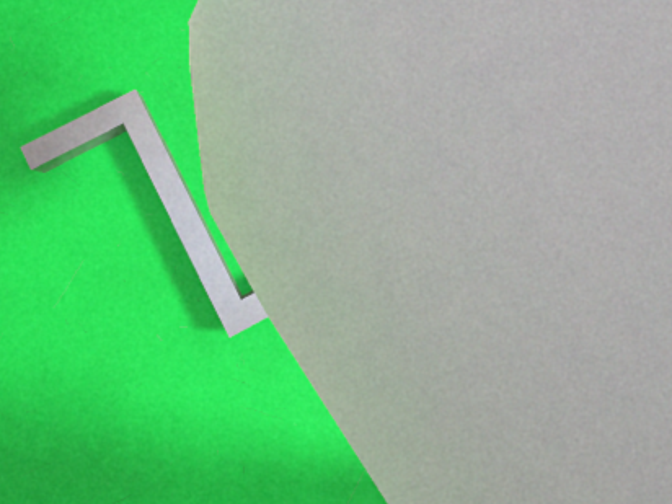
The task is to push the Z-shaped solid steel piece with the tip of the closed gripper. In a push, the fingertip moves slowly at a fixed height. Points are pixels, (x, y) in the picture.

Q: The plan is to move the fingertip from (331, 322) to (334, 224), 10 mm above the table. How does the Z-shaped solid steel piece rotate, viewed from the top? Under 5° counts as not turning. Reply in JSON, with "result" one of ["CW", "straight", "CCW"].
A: {"result": "CCW"}
